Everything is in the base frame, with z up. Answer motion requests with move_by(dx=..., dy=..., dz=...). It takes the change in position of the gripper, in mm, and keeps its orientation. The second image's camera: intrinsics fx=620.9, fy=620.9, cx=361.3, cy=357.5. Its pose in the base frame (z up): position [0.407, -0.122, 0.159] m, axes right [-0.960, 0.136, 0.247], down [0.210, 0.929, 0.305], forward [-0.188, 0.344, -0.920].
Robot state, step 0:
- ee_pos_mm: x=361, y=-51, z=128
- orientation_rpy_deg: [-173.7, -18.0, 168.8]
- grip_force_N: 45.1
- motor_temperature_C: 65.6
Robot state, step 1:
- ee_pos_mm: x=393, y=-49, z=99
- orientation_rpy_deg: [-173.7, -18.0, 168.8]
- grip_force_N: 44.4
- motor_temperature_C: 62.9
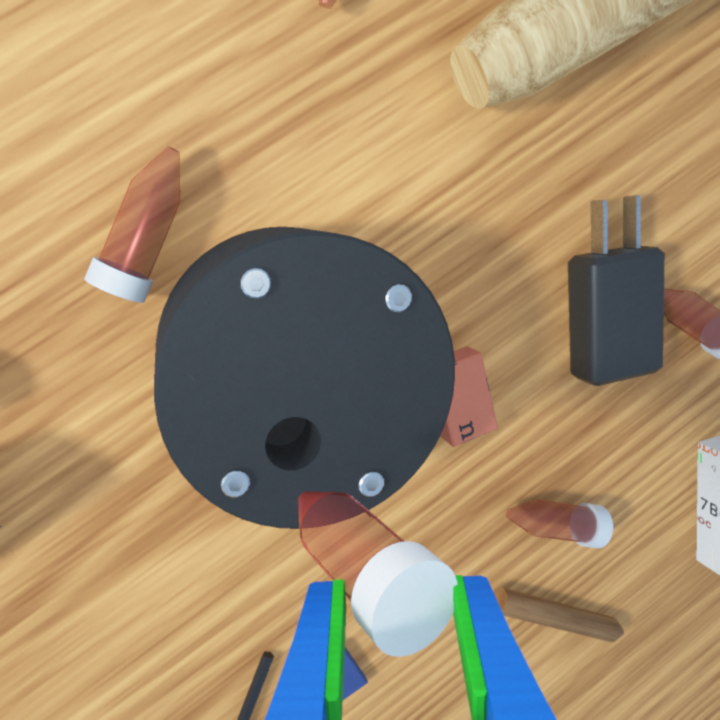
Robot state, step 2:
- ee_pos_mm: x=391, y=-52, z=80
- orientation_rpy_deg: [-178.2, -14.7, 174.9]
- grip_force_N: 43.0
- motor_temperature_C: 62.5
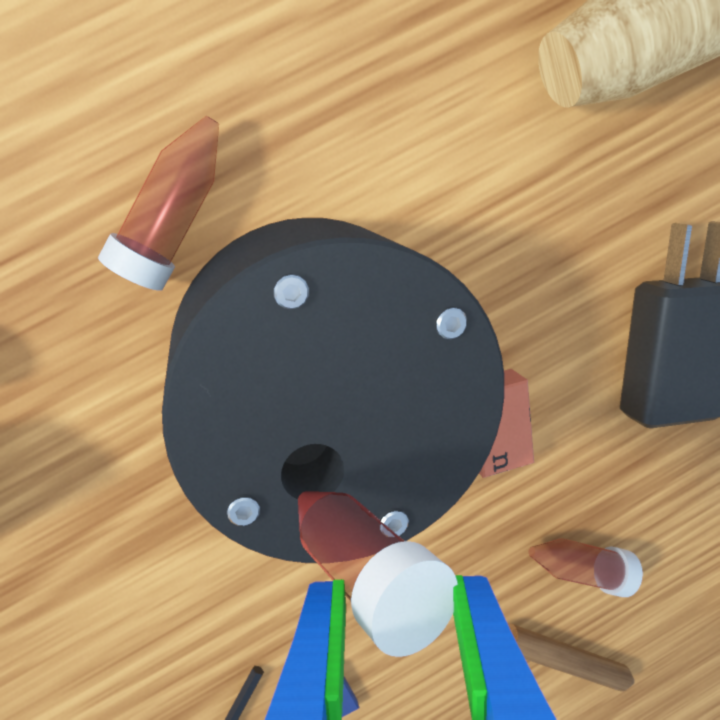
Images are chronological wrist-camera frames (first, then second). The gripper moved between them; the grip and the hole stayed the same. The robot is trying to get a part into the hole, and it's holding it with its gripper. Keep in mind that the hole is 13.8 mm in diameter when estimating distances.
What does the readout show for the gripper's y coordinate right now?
-52 mm
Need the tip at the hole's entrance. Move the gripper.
move_by(dx=-3, dy=-1, dz=-8)
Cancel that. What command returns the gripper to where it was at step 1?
move_by(dx=2, dy=3, dz=19)
